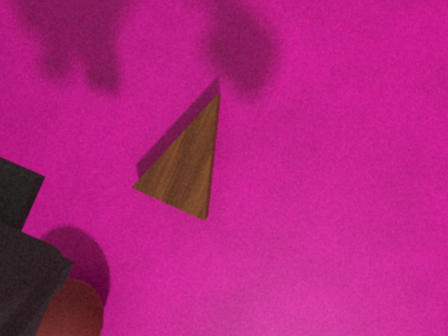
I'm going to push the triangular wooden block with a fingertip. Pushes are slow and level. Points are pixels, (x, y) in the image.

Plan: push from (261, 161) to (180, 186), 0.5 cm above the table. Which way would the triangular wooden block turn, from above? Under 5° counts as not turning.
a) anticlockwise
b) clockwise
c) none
b
